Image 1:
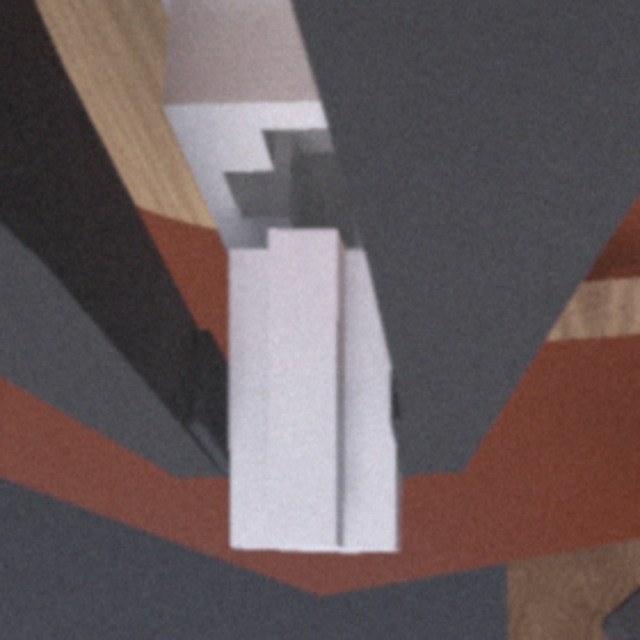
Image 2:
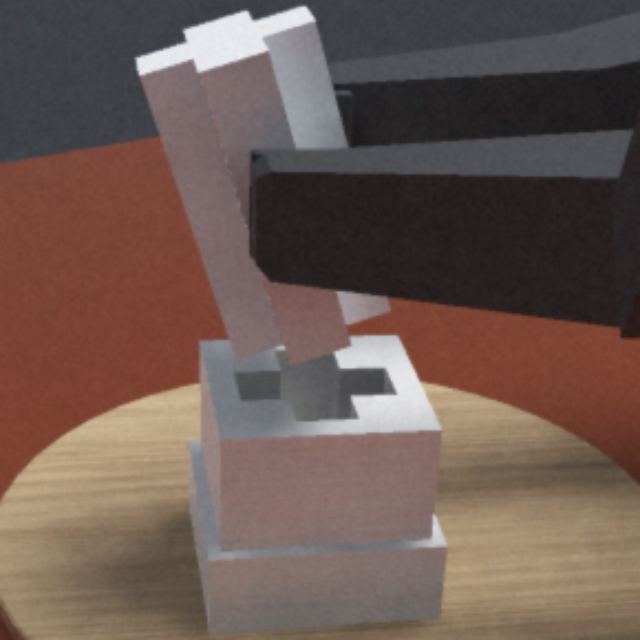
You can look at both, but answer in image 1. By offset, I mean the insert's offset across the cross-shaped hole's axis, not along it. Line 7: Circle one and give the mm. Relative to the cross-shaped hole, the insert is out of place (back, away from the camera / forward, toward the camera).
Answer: Back, away from the camera, 1 mm
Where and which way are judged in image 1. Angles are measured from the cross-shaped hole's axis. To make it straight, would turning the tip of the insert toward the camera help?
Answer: No
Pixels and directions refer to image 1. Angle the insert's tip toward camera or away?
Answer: away
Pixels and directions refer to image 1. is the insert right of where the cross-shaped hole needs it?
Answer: yes
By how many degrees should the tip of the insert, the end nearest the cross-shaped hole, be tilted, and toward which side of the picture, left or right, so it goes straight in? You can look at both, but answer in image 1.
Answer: 2° to the right
